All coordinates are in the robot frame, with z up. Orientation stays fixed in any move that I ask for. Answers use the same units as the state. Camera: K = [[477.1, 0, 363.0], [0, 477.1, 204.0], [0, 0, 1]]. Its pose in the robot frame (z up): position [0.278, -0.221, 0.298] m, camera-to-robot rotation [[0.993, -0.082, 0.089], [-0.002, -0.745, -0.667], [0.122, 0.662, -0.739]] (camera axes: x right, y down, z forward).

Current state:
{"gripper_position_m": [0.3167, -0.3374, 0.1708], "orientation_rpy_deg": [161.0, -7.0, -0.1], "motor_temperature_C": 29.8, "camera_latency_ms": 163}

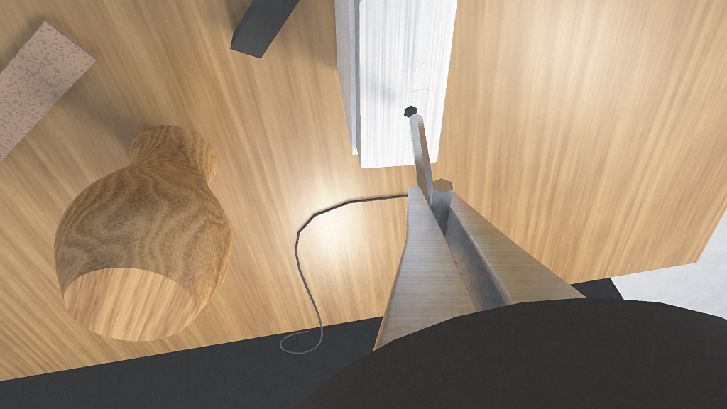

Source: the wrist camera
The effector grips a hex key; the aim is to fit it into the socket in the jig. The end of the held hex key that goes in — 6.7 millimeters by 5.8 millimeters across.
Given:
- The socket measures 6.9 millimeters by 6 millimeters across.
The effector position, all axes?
[0.3167, -0.3374, 0.1708]

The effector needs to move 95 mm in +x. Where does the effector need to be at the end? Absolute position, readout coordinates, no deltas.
[0.4117, -0.3374, 0.1708]

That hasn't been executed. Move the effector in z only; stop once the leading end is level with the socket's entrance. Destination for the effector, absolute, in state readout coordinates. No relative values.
[0.3167, -0.3374, 0.1602]
